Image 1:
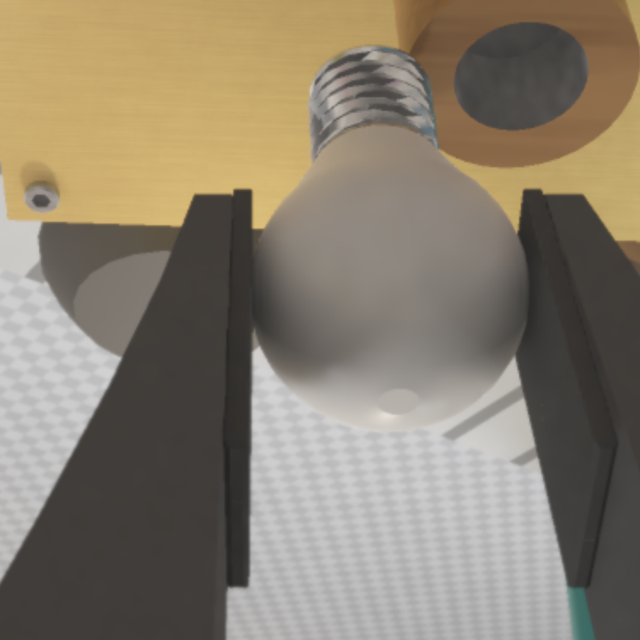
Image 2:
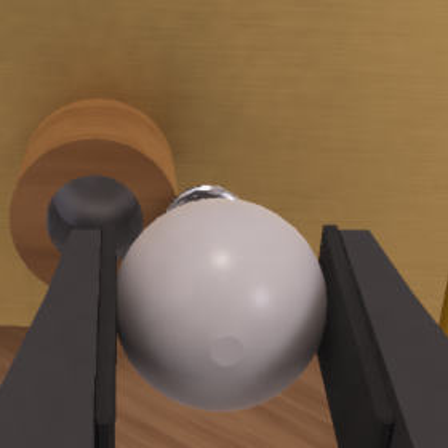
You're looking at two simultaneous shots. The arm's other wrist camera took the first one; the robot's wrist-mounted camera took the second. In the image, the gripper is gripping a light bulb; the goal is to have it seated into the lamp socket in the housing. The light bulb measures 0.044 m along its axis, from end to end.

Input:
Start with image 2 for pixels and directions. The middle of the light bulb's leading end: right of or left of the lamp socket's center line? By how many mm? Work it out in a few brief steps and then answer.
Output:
Leading end at (206, 226), lamp socket at (94, 221)
Gap along the axis ≈ 2.2 mm
Pushed straight in, it lands at (205, 221)
Its miss has a component of 110.7 px right
Scale that way ≈ 6.39 px/mm
Offset = 110.7 / 6.39 = 17.3 mm
So: Right, 17.3 mm
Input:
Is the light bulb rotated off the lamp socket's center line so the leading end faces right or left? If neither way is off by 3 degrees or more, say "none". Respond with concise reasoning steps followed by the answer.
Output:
Leading end at (206, 226)
30 mm back along its center line: (219, 303)
If it were straight, that would be at (221, 310)
The difference has a component of 2.6 px left
At about 7.76 px/mm, that's 2.6 / 7.76 = 0.3 mm
Its tail end leans asin(0.3 / 30) = 1° that way, so its leading end points right
So: none
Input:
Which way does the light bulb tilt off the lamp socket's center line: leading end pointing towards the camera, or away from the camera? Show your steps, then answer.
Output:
Leading end at (206, 226)
30 mm back along its center line: (219, 303)
If it were straight, that would be at (221, 310)
The difference has a component of 7.4 px towards the camera
At about 6.98 px/mm, that's 7.4 / 6.98 = 1.1 mm
Its tail end leans asin(1.1 / 30) = 2° that way, so its leading end points away from the camera
So: Away
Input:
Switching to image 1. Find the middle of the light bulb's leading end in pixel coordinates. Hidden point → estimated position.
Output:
(369, 90)
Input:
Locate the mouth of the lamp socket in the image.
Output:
(520, 78)
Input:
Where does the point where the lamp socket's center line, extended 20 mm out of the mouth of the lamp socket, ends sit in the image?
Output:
(544, 196)
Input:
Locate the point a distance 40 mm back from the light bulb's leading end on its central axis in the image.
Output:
(395, 367)
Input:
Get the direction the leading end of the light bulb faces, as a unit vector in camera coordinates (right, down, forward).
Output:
[-0.01, -0.75, 0.66]
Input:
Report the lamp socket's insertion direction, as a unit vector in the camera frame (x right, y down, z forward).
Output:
[0.00, -0.73, 0.69]
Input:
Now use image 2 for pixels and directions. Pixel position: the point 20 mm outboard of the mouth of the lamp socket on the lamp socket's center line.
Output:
(90, 273)
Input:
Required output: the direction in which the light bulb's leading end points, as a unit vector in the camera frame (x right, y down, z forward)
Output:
[0.01, -0.41, 0.91]
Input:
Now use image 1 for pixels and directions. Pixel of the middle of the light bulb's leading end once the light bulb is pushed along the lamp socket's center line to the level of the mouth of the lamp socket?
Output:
(368, 78)
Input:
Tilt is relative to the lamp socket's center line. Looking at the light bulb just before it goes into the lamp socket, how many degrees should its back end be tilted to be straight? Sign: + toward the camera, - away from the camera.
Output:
+2°
